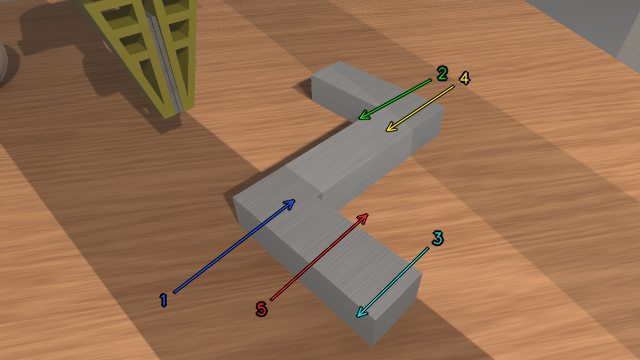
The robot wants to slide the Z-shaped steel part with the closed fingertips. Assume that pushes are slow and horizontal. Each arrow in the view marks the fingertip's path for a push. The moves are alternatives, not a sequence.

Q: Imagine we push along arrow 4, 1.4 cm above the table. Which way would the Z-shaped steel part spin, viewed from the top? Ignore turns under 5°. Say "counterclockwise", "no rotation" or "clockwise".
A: no rotation

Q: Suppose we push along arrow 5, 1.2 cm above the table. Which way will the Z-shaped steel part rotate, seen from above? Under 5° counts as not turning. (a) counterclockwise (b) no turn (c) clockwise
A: a

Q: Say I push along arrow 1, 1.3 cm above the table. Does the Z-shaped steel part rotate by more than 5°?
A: No.
